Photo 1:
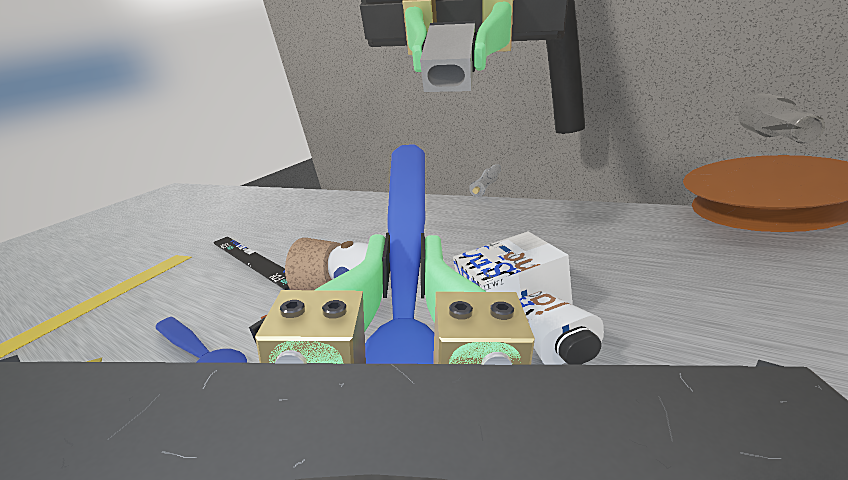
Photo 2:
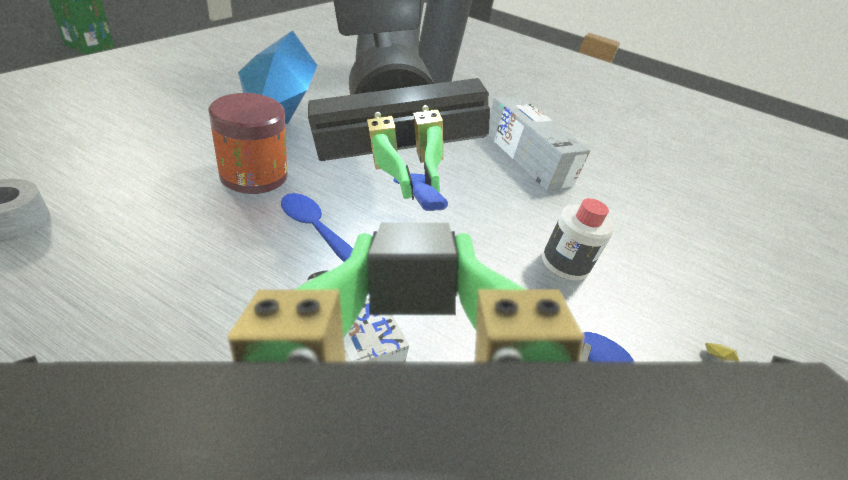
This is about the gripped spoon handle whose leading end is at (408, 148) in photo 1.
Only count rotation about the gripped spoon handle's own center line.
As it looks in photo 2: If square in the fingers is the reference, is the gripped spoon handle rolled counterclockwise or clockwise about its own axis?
Clockwise
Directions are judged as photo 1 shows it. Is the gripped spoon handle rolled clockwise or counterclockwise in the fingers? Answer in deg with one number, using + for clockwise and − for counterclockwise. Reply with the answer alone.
-5
